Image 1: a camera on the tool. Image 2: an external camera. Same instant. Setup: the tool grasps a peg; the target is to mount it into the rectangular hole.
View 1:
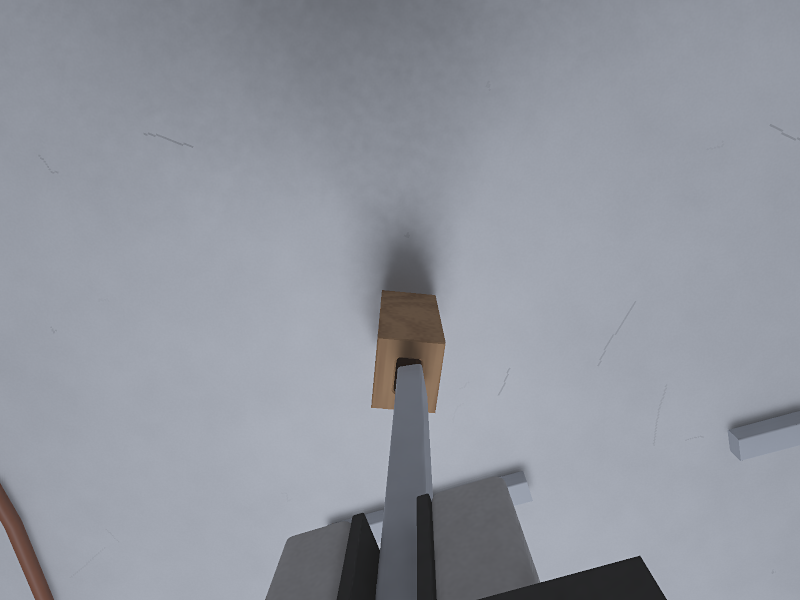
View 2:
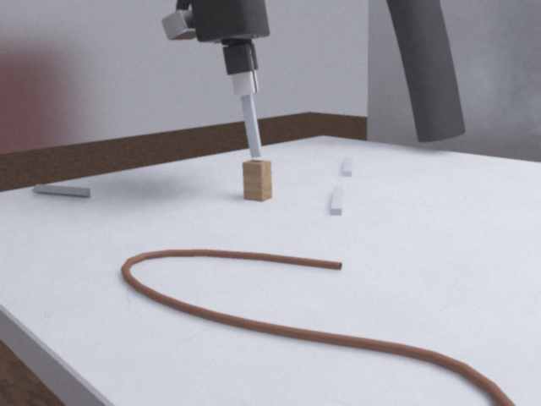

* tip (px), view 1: [412, 383]
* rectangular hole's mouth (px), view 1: [407, 376]
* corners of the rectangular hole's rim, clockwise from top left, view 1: [396, 358], [422, 360], [417, 394], [392, 392]
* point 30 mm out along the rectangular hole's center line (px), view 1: [409, 437]
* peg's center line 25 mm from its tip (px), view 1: [412, 423]
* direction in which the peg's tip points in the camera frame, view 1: [0.03, -0.23, 0.97]
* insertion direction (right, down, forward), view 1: [0.00, -0.35, 0.94]
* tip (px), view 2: [256, 157]
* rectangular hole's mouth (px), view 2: [256, 161]
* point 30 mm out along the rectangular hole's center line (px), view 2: [255, 133]
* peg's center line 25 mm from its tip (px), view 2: [253, 134]
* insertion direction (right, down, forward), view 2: [0.03, 0.97, 0.25]
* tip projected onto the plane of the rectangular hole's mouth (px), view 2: [257, 161]
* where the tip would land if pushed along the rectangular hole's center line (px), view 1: [412, 375]
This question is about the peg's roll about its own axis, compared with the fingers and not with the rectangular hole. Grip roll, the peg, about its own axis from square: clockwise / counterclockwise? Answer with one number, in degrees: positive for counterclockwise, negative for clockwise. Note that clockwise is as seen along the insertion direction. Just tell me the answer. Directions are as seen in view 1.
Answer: -10
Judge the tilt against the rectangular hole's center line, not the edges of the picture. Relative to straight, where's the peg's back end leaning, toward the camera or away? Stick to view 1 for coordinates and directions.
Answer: It's leaning toward the camera.
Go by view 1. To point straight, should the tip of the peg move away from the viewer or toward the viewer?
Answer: toward
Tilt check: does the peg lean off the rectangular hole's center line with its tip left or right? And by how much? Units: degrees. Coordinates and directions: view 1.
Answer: 2 deg right
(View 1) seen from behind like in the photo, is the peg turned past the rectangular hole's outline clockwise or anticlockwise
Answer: anticlockwise
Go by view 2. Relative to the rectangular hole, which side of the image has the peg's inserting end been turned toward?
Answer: Right
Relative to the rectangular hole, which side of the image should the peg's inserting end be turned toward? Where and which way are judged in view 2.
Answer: Left
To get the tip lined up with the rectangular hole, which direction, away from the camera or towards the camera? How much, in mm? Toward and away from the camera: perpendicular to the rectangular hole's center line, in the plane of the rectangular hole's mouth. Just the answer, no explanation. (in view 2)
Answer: 1 mm towards
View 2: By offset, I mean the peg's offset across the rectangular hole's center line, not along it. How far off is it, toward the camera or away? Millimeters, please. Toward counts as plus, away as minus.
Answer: -1 mm
